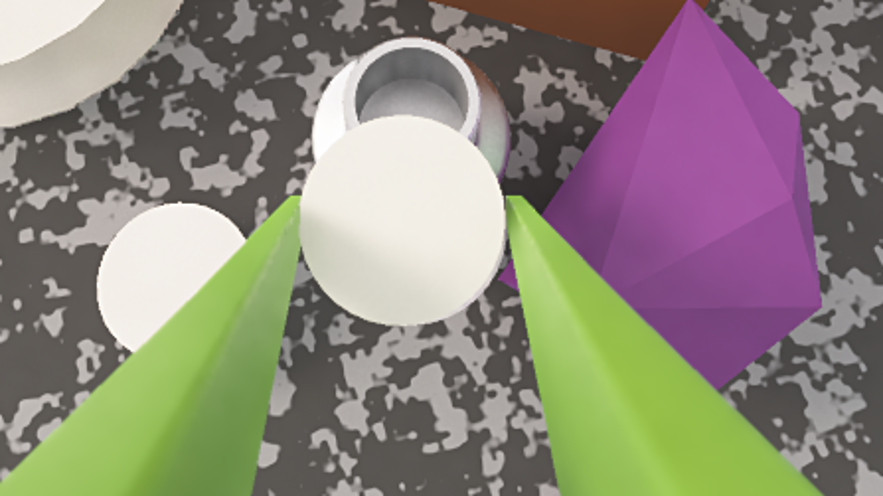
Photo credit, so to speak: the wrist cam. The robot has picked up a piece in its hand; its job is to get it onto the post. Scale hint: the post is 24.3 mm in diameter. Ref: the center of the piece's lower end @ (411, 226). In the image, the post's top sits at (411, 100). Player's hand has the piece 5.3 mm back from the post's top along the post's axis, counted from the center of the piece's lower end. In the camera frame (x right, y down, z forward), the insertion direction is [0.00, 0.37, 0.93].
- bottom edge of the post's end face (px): (411, 165)
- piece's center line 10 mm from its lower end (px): (404, 221)
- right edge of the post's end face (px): (478, 100)
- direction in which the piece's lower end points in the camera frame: [0.11, 0.25, 0.96]
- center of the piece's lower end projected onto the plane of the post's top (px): (411, 232)
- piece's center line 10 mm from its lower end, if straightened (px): (411, 212)
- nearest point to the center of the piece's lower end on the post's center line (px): (411, 90)
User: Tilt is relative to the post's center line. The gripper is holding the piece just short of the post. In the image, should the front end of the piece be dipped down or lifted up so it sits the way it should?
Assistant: down
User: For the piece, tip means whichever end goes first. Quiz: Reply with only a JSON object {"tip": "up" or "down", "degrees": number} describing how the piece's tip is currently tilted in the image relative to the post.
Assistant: {"tip": "up", "degrees": 7}
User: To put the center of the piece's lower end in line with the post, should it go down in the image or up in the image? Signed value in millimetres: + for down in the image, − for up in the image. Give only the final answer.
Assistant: -23.1
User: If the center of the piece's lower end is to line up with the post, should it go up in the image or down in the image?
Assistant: up
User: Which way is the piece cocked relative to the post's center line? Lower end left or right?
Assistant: right
